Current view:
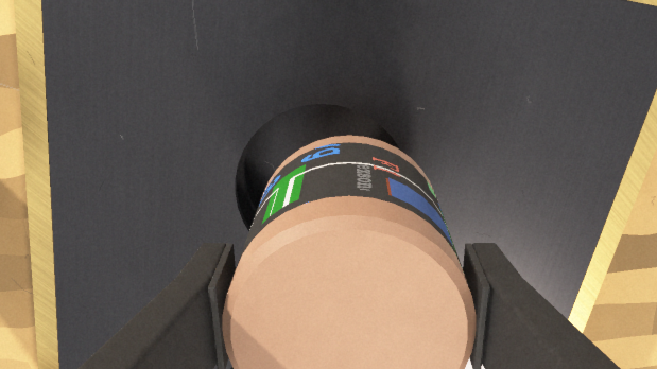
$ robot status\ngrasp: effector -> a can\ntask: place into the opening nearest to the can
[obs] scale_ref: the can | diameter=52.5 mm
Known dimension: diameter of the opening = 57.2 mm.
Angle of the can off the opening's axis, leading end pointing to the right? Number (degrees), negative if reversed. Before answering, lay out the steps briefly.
Leading end at (349, 222)
50 mm back along its center line: (349, 305)
If it were straight, that would be at (346, 305)
The difference has a component of 3.1 px to the right
At about 4.47 px/mm, that's 3.1 / 4.47 = 0.7 mm
Its back end leans asin(0.7 / 50) = 1° that way, so its leading end points to the left
=> -1
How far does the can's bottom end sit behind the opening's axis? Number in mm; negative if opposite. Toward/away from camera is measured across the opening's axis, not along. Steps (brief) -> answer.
Leading end at (349, 222), opening at (322, 193)
Gap along the axis ≈ 22.7 mm
Pushed straight in, it lands at (350, 196)
Its miss has a component of 0.4 px away from the viewer
Scale that way ≈ 2.93 px/mm
Offset = 0.4 / 2.93 = 0.1 mm
=> 0.1
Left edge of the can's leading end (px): (266, 214)
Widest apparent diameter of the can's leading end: 165 px
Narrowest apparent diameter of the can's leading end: 153 px
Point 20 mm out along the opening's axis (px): (319, 215)
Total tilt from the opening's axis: 1°
